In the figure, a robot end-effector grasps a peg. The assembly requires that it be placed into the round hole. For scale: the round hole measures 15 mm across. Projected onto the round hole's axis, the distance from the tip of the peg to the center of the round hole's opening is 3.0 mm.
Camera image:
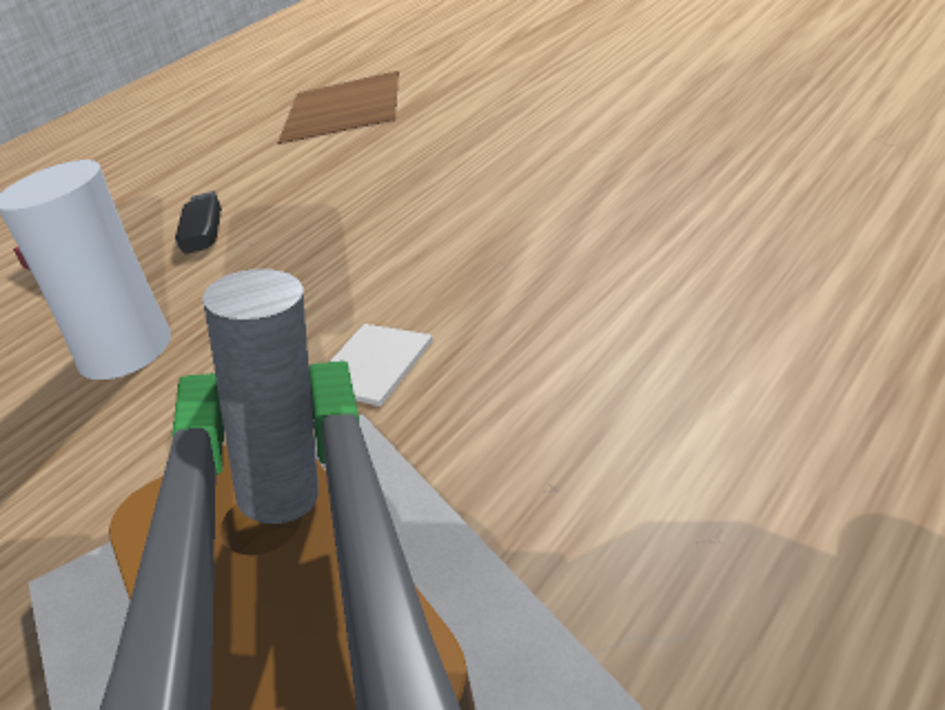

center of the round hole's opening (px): (260, 521)
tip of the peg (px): (277, 492)
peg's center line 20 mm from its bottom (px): (266, 403)
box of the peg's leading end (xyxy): [235, 464, 318, 523]
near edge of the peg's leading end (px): (288, 521)
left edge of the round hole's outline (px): (221, 537)
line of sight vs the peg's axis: 46 deg
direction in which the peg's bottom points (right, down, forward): [0.08, 0.82, 0.56]

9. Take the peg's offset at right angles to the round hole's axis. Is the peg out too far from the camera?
Yes

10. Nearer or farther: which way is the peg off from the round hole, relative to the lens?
Farther

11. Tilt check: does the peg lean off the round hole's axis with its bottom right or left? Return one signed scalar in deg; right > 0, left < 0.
-10
